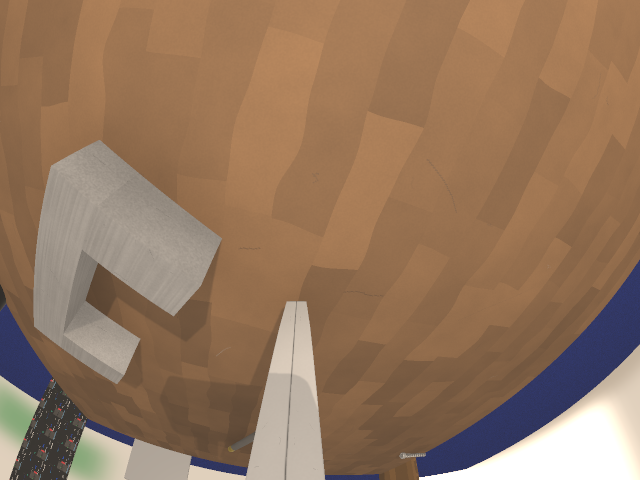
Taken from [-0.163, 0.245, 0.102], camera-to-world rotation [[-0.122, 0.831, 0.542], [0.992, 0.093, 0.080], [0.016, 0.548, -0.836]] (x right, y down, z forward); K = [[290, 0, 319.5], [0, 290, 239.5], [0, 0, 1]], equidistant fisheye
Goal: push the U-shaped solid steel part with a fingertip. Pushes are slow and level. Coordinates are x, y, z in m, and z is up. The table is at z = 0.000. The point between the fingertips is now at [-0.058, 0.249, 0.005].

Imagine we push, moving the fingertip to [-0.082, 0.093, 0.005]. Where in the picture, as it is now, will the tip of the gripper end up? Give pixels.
[39, 239]

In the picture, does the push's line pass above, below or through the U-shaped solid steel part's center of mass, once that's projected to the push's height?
Above it

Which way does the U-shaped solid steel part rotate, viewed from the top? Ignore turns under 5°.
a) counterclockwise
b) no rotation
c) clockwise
a

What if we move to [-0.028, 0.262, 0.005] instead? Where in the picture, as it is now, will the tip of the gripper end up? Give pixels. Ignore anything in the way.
[317, 348]

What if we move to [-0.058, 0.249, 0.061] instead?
[292, 418]

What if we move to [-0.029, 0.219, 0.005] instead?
[241, 339]
